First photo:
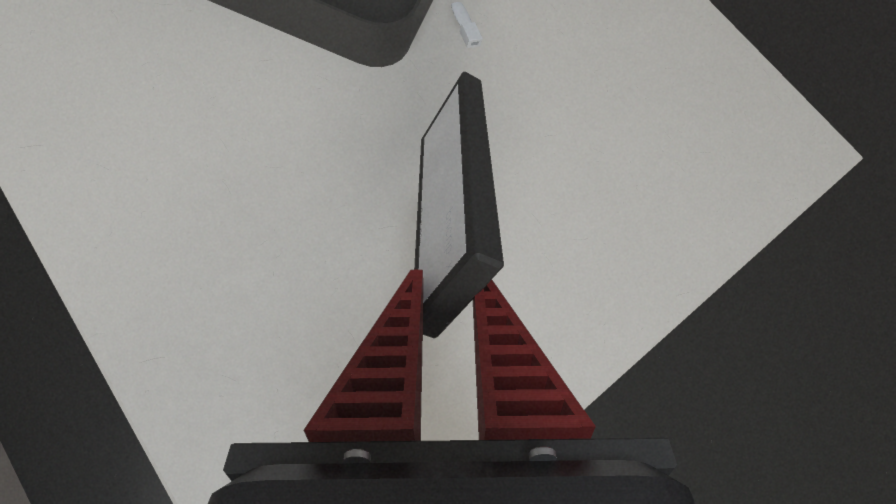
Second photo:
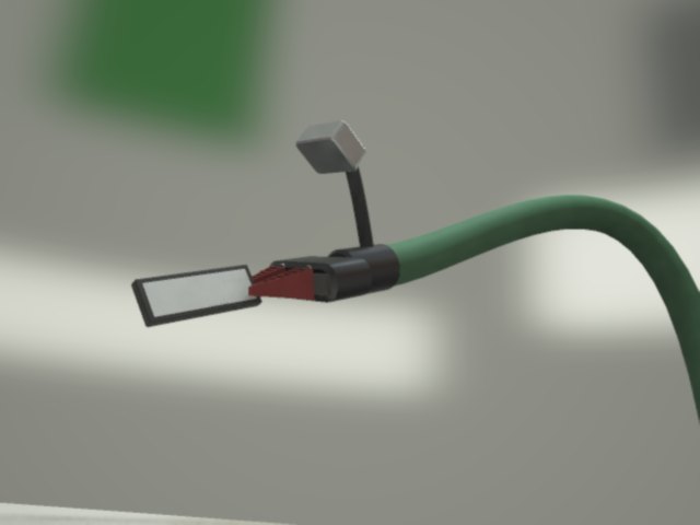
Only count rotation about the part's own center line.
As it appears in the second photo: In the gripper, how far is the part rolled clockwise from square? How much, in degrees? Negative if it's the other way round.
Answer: -30
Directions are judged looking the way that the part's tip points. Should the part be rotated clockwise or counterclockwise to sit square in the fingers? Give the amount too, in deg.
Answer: 30 degrees counterclockwise
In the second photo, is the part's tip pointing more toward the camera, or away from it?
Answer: Toward
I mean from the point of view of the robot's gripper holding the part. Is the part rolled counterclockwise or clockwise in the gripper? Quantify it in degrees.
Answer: 30 degrees clockwise
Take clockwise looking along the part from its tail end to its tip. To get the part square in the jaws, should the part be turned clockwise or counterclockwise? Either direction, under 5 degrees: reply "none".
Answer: Counterclockwise
